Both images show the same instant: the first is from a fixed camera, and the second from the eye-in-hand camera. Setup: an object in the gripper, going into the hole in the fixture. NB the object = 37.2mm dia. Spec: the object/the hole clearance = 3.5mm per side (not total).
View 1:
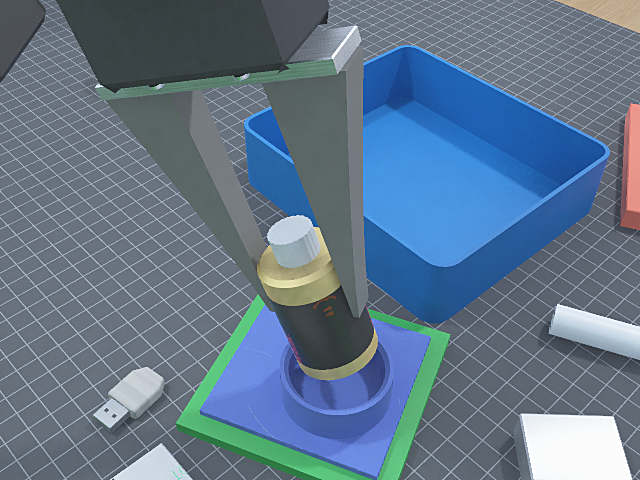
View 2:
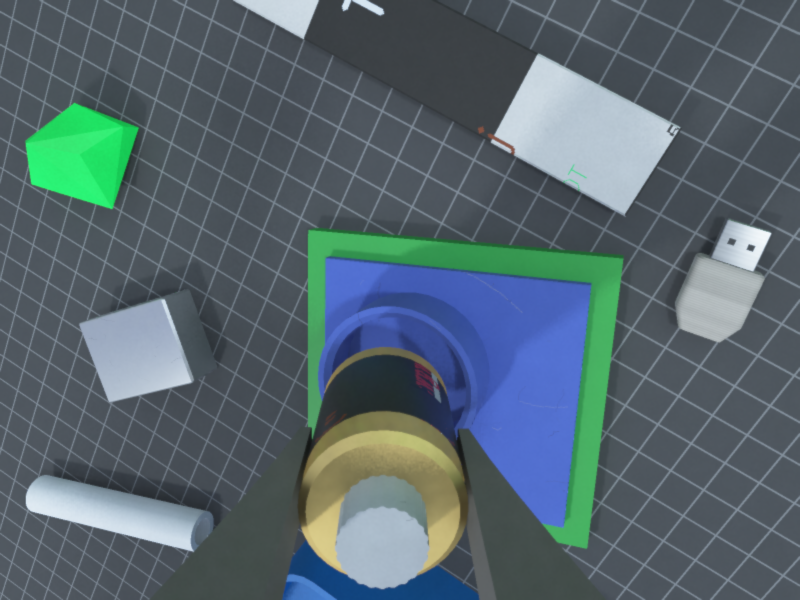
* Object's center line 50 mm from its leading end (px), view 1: (304, 267)
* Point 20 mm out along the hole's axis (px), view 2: (372, 412)
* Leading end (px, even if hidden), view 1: (338, 351)
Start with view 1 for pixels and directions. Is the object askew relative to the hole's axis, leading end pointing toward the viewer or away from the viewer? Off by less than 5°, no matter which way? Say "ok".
Toward
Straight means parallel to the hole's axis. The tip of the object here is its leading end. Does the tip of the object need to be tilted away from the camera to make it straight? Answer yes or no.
yes
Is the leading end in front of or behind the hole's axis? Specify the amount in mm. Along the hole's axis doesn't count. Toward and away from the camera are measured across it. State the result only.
Behind, 2 mm
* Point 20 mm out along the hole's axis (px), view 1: (337, 337)
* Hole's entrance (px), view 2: (394, 387)
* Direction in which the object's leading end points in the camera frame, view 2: [-0.01, -0.26, 0.97]
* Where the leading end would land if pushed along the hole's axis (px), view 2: (394, 393)
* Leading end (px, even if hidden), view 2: (385, 403)
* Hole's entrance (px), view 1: (336, 365)
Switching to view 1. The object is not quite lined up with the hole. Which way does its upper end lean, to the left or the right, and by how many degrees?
To the left, 17°
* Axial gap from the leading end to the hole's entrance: 8 mm
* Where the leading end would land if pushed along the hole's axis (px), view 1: (338, 362)
